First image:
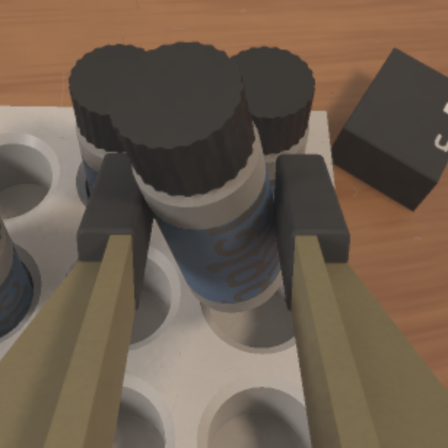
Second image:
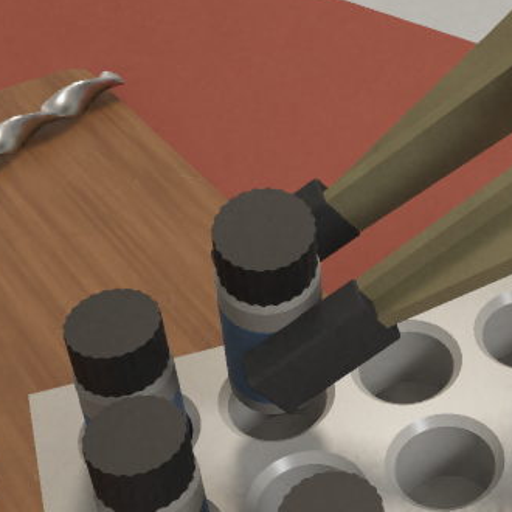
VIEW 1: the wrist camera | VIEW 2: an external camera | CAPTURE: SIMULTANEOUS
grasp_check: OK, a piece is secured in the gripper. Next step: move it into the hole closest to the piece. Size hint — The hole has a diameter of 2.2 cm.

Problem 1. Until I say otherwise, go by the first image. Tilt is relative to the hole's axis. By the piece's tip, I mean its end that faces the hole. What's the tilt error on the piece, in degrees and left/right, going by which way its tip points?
11.2° right
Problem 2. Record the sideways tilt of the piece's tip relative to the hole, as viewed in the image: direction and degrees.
Right, 11.2°
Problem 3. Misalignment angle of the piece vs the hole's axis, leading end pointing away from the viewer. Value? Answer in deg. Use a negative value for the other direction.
2.0
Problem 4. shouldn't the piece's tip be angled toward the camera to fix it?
yes
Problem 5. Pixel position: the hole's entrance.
[259, 295]
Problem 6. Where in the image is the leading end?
[236, 269]
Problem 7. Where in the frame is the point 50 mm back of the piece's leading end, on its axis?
[182, 116]
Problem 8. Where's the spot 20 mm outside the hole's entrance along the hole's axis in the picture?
[267, 251]
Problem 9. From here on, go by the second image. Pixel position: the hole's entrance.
[276, 395]
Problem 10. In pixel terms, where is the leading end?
[277, 376]
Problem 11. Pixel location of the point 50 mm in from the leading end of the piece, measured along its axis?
[265, 245]
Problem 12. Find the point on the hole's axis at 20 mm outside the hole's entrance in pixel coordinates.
[267, 335]
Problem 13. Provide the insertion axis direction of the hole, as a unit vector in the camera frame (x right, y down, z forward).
[-0.05, 0.76, 0.65]
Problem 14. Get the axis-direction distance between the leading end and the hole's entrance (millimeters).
13 mm
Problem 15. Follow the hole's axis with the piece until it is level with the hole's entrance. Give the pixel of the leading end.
[283, 413]
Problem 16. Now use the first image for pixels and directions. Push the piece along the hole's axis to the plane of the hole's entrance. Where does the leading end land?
[234, 295]
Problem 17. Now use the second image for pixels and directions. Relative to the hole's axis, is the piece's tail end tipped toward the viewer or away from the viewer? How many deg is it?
Toward, 11.3°
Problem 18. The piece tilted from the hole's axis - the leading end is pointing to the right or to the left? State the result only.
Left
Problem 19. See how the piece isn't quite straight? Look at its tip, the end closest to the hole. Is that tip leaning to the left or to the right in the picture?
Left
